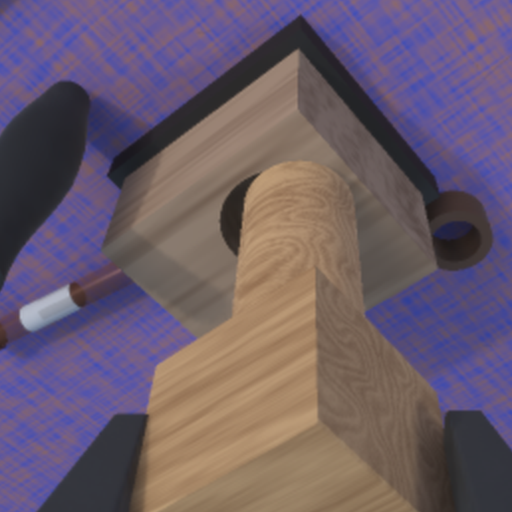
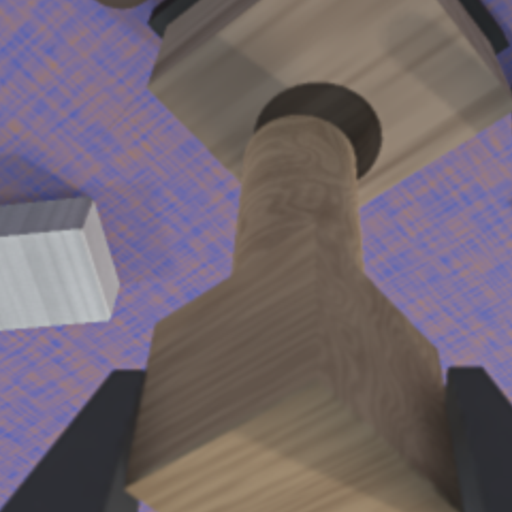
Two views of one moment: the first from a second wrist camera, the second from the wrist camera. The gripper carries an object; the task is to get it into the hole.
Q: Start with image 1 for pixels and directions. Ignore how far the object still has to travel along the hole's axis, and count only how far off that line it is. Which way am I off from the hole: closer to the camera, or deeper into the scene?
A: Closer to the camera.

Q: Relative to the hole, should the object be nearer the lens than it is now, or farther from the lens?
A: Farther

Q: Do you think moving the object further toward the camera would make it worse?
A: Yes

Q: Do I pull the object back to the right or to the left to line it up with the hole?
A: left

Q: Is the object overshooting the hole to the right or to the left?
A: right
